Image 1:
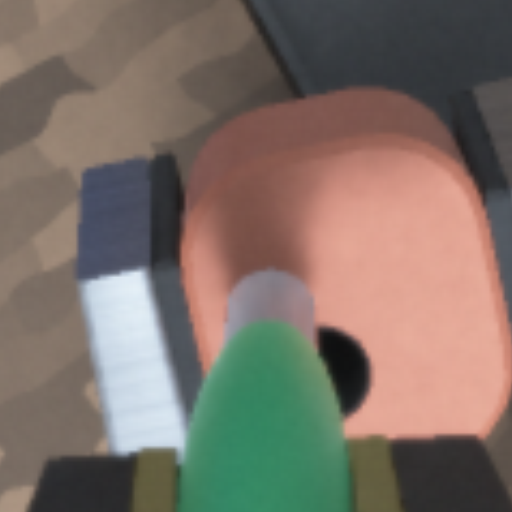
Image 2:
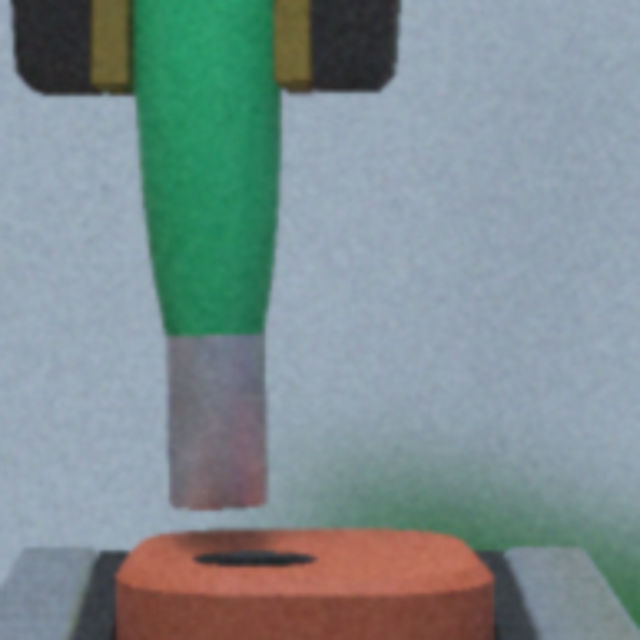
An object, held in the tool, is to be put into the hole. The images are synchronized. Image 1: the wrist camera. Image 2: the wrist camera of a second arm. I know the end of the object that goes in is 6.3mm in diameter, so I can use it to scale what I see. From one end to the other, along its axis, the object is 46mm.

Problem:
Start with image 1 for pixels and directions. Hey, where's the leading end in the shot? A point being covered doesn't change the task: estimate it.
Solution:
[271, 311]

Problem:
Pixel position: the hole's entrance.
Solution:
[320, 375]

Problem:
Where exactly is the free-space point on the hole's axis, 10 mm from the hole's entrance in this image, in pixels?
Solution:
[326, 430]

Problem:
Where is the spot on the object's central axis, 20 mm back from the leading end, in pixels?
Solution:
[267, 423]

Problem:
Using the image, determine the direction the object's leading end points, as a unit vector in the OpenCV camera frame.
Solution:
[0.03, -0.13, 0.99]

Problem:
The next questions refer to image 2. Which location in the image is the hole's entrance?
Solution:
[254, 559]

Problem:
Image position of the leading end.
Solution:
[219, 505]

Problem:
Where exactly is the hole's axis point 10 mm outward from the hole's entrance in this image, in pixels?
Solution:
[255, 390]

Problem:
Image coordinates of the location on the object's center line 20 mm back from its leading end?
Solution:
[211, 189]

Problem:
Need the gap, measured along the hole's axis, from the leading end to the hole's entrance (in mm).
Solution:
2.5 mm

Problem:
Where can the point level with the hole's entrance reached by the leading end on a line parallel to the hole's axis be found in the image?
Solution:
[219, 545]

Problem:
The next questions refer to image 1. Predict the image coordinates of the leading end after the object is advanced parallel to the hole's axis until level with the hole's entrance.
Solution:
[270, 300]

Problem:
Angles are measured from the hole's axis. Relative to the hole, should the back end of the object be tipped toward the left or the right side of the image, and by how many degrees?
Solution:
Toward the right side, 1.7 degrees

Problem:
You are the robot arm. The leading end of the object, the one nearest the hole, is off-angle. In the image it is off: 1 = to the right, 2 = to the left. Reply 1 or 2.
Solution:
1

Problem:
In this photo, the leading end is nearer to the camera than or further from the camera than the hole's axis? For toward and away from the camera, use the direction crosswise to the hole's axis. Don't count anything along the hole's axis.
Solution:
nearer

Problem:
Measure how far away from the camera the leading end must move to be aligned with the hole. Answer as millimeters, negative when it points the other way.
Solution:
5.9

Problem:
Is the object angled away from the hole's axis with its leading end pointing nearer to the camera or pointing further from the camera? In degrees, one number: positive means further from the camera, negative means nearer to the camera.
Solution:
0.0

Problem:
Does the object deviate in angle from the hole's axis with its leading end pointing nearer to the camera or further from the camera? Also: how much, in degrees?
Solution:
0.0°

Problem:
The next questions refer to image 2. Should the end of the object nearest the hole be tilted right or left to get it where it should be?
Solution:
left

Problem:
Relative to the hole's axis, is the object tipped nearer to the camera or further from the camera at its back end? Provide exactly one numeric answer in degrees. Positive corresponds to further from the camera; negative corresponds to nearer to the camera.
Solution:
0.3

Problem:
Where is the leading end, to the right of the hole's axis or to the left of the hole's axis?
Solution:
left
